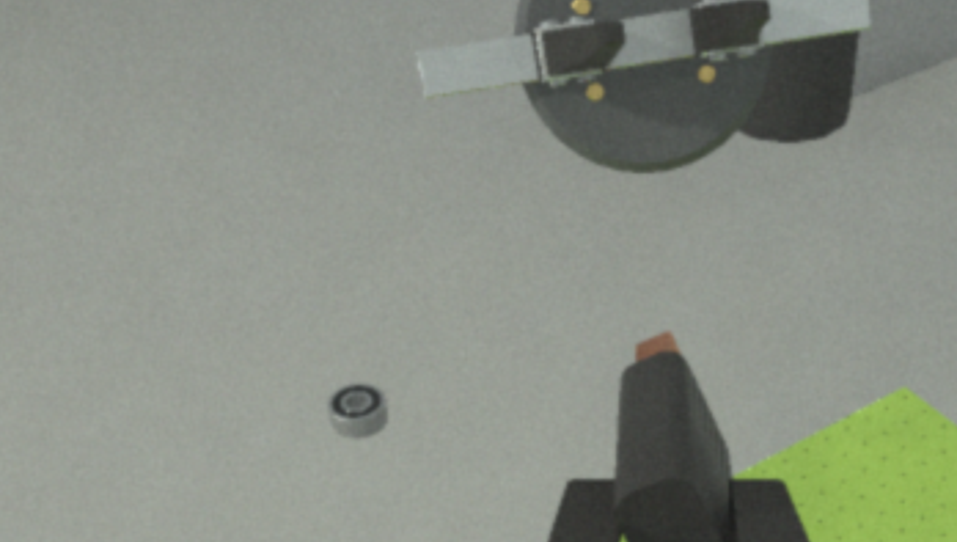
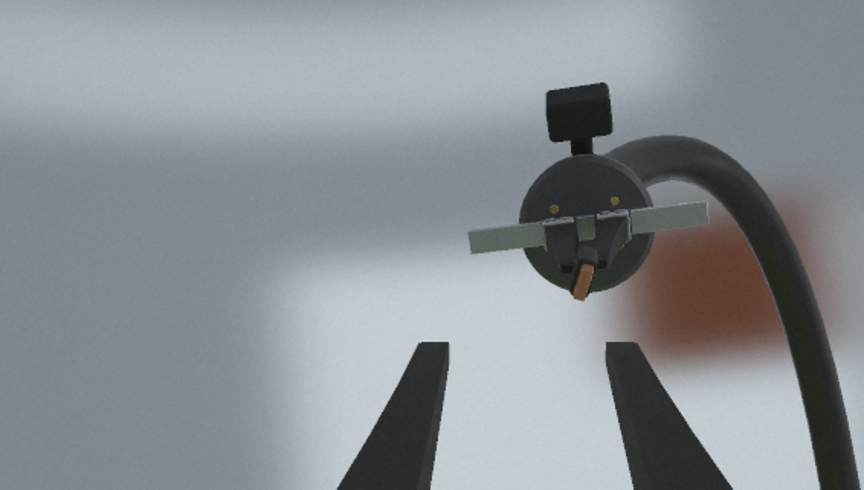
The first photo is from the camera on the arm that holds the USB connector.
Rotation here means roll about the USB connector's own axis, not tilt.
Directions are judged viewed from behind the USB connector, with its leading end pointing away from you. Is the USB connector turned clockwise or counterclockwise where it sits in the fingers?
Counterclockwise
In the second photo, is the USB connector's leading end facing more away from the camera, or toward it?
Toward
